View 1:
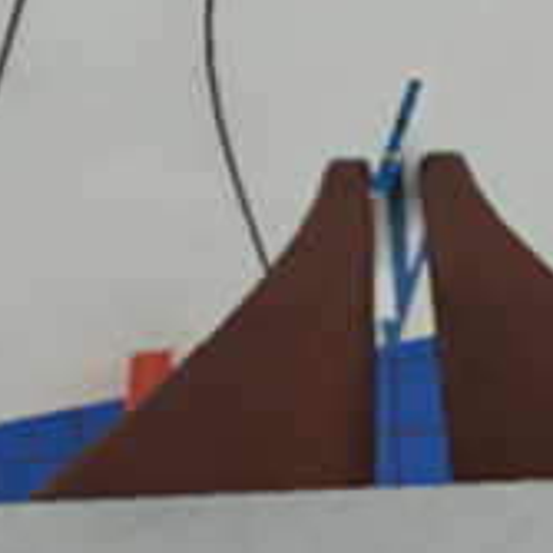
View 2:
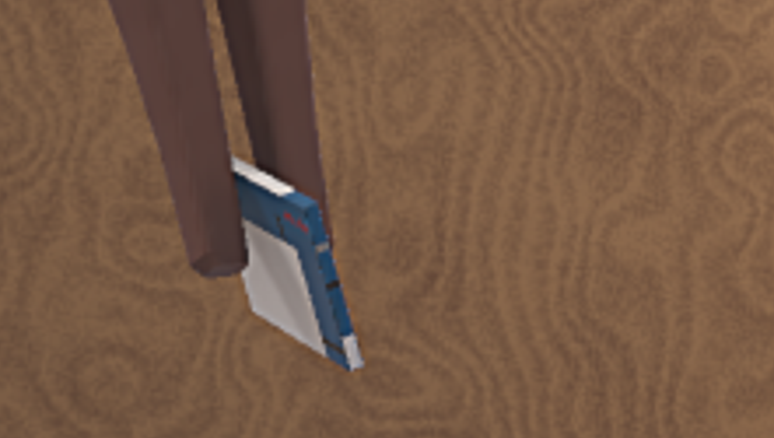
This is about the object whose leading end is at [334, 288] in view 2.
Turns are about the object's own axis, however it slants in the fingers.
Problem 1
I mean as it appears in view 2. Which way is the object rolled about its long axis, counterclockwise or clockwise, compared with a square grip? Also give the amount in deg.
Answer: counterclockwise, 17 deg
